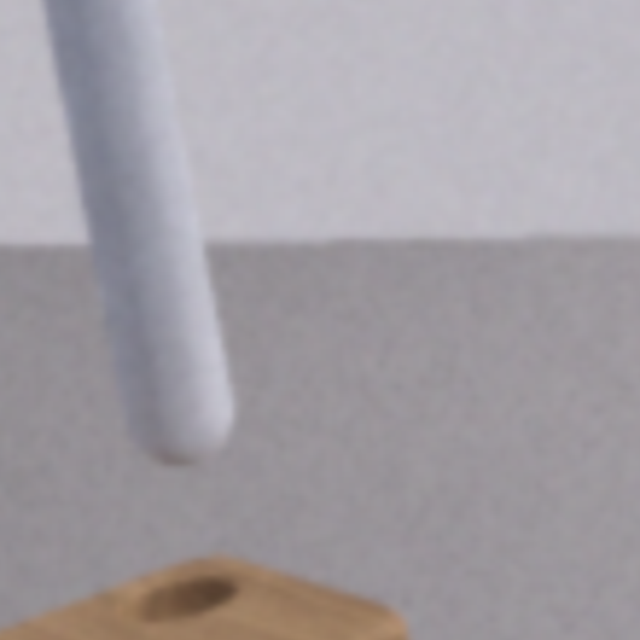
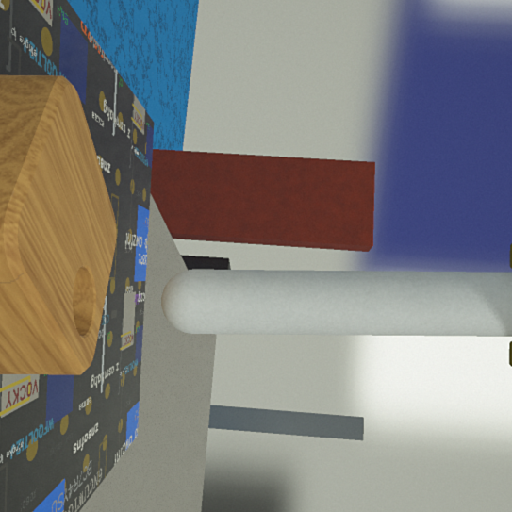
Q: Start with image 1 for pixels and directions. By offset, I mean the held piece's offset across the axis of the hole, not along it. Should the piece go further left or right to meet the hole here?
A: left
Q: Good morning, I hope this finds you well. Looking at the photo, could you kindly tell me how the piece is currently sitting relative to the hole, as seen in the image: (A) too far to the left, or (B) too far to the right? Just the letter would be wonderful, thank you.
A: B
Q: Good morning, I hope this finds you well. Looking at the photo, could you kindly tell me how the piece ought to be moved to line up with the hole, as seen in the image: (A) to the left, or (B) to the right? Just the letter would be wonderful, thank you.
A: A
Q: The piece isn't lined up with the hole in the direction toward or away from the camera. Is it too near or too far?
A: Too near
